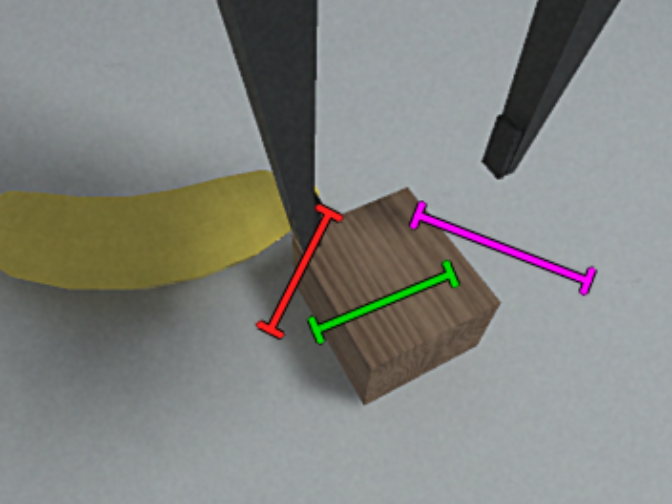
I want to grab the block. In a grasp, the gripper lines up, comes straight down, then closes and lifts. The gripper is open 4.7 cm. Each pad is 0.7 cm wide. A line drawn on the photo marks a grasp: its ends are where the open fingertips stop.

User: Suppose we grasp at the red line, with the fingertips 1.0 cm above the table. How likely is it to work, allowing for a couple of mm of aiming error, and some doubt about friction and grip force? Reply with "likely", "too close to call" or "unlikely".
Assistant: unlikely
